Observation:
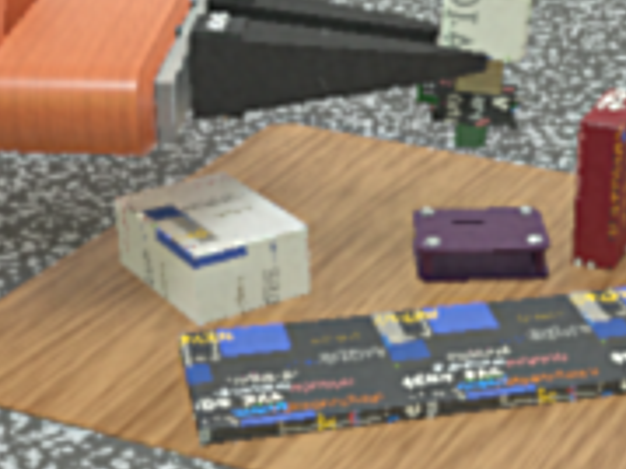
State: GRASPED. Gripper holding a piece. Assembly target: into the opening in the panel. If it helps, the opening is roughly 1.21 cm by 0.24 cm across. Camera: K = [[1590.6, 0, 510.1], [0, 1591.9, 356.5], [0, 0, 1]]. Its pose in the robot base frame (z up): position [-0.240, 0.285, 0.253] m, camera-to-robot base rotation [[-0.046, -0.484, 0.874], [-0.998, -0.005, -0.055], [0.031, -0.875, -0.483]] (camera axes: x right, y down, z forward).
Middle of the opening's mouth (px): [467, 222]
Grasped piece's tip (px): [469, 146]
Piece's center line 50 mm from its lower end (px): [487, 12]
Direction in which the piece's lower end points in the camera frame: [-0.14, 0.87, 0.47]
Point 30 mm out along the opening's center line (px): [468, 145]
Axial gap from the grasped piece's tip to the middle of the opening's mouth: 28 mm
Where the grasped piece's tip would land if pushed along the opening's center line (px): [467, 217]
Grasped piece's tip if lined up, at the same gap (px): [468, 151]

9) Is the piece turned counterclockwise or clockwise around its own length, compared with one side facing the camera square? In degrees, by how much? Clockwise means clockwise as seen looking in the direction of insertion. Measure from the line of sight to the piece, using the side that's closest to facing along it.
Unclear from this view: somewhere between 7 degrees clockwise and 43 degrees counterclockwise. I'd look again from closer, or from another side.

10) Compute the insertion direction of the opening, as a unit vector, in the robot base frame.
[0.00, 0.00, -1.00]

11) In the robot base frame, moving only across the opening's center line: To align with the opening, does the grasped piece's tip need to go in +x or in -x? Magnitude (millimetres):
Hard to tell from this view: somewhere between 15 mm -x and 2 mm -x. A closer look or another angle would help.

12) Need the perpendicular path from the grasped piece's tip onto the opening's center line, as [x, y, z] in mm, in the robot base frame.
[-4.3, 0.2, 0.0]

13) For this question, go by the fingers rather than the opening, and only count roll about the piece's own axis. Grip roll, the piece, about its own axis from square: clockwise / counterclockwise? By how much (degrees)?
Unclear from this view: somewhere between 18 degrees clockwise and 32 degrees counterclockwise. A closer look or another angle would help.

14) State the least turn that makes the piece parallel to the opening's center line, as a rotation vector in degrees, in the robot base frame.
[-6, 0, 0]

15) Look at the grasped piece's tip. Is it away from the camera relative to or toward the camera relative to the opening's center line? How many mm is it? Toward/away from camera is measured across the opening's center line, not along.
Unclear from this view: probably between 1 mm away and 15 mm away. I'd look again from closer, or from another side.

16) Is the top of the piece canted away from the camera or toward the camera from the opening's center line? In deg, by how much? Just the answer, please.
Away, 1 degree

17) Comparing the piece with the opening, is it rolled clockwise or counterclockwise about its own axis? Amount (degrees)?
Unclear from this view: probably between 6 degrees clockwise and 44 degrees counterclockwise. A closer look or another angle would help.

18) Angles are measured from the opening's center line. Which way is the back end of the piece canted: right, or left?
It's canted right.
